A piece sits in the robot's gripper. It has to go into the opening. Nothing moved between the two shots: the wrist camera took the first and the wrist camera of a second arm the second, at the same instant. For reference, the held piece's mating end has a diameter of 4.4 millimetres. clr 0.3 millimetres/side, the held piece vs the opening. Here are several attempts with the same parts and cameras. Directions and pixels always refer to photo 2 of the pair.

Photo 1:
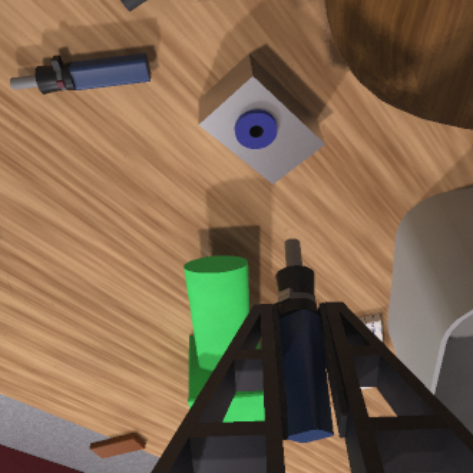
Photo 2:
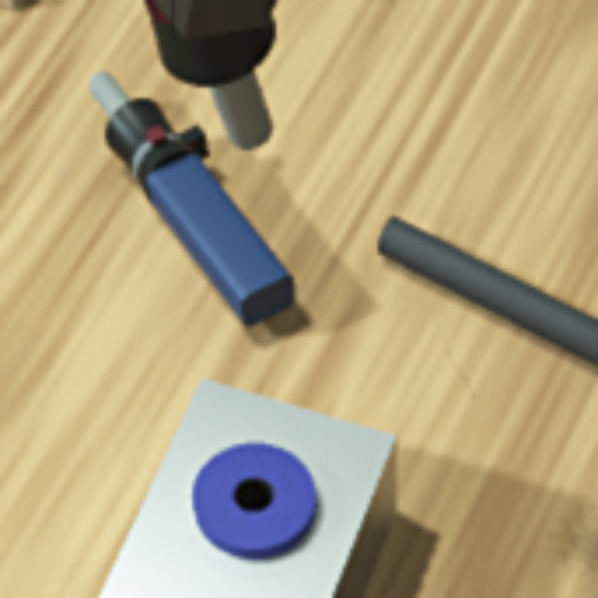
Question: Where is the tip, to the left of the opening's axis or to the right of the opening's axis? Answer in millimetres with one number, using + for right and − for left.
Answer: 5.6
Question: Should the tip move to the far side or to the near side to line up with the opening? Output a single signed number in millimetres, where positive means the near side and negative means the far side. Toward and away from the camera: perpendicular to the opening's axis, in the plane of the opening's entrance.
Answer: -2.7
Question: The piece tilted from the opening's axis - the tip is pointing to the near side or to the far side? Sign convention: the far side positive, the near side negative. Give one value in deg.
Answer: 0

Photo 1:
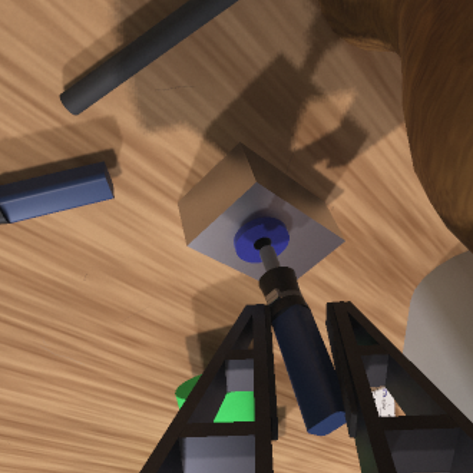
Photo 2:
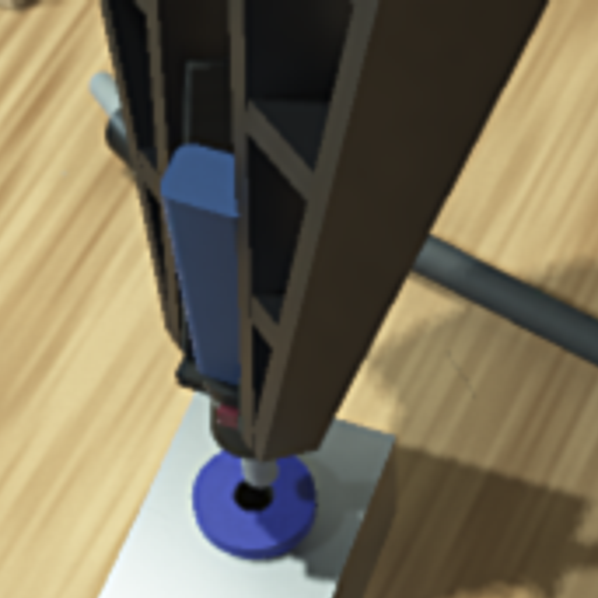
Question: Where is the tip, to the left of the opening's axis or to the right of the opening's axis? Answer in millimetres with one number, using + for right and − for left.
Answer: 1.4
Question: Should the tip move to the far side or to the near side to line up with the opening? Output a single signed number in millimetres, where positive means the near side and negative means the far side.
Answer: 0.5
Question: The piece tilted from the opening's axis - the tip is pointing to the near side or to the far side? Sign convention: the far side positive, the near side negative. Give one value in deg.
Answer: 0

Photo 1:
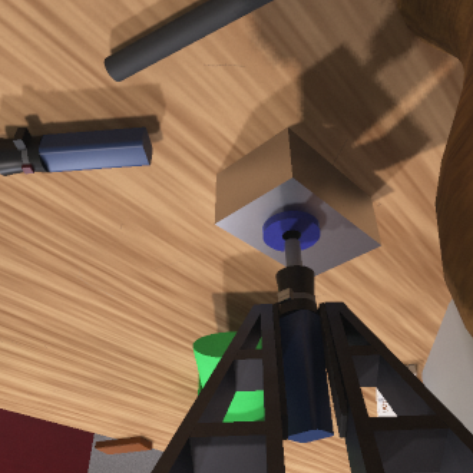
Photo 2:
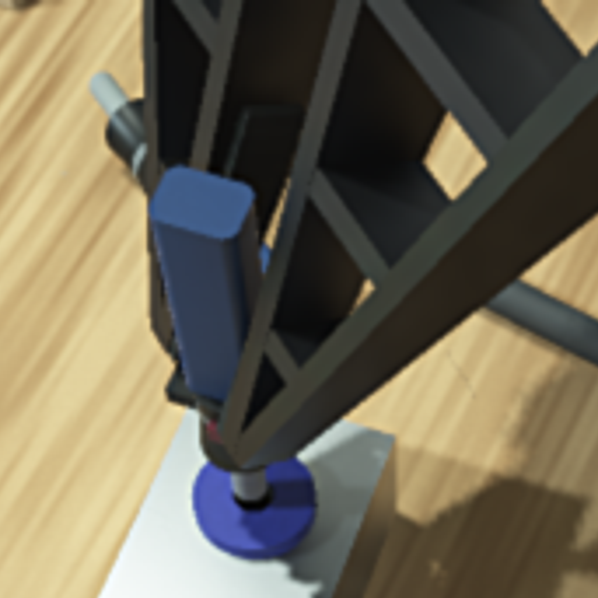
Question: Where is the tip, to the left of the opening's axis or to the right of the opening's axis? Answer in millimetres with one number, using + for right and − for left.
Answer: -0.2
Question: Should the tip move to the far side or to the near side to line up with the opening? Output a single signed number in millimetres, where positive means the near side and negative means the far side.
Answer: -0.1
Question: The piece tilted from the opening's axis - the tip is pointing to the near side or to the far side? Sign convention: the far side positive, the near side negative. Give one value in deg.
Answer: 0
